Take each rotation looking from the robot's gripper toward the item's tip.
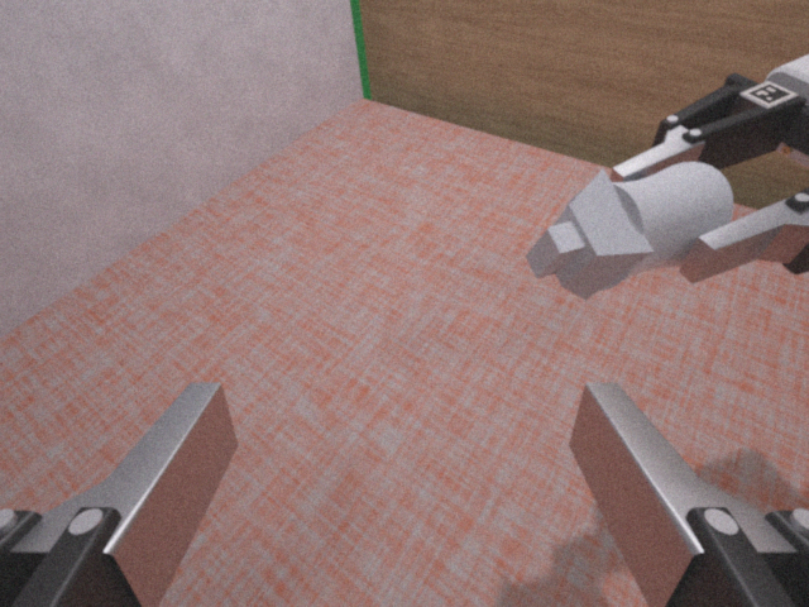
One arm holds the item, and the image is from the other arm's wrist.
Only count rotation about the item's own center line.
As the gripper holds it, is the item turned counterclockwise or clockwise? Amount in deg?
counterclockwise, 18°
